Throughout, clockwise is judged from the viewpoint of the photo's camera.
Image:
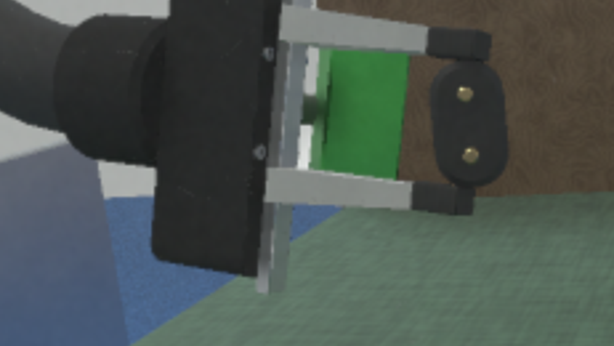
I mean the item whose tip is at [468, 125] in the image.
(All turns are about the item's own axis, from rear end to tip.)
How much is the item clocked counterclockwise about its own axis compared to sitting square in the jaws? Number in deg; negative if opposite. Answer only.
11

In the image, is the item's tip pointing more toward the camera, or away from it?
Toward
